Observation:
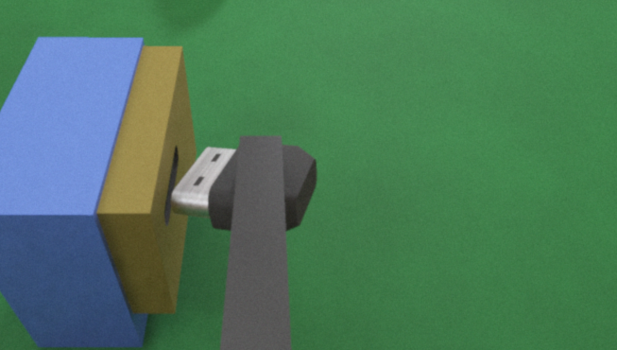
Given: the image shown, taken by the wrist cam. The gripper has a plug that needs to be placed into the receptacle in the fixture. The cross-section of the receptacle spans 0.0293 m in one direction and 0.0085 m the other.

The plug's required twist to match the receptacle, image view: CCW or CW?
CCW
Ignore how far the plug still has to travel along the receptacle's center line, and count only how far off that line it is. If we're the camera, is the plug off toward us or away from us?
toward us
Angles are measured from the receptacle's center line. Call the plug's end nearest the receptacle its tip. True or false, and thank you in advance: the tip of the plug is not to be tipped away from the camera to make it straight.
True
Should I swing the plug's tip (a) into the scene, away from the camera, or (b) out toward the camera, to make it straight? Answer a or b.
b
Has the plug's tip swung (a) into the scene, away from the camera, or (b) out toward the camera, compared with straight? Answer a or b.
a
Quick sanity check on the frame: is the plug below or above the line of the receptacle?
Above
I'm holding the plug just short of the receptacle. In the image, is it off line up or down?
up
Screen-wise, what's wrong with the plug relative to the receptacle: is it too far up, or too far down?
It's too far up on the screen.
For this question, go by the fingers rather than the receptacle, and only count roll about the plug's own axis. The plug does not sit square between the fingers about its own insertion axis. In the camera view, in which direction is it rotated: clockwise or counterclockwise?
Clockwise
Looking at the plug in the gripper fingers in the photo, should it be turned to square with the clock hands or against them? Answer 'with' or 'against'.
against
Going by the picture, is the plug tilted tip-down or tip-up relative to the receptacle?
tip-up
